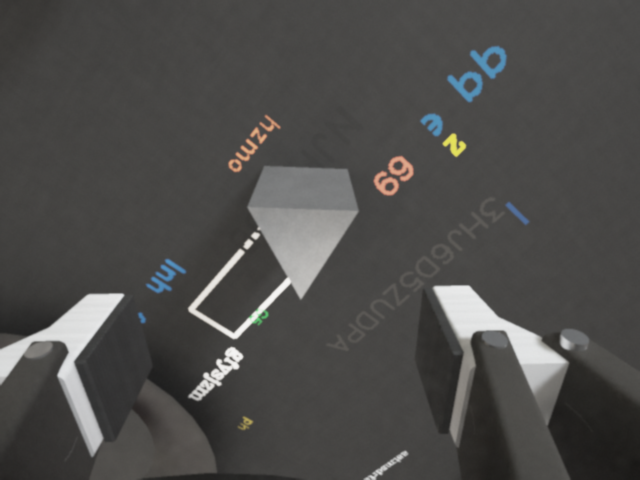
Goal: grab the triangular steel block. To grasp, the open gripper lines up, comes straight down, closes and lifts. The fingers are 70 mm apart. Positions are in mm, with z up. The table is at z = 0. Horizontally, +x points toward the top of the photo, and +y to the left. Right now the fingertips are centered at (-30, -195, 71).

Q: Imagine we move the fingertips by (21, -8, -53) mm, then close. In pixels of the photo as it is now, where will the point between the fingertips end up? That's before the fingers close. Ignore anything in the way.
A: (312, 183)

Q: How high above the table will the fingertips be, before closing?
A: 18 mm

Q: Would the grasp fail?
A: No.

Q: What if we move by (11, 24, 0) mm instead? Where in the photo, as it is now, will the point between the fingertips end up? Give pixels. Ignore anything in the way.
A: (178, 293)

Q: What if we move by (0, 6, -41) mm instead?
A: (272, 252)
